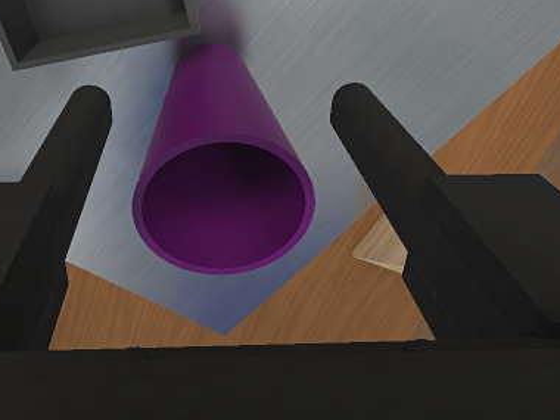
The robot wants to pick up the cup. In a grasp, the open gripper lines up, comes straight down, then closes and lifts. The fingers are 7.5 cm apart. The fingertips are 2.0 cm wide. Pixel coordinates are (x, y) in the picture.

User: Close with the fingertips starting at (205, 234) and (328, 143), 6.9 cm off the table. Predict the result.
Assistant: It slips out as the fingers close.
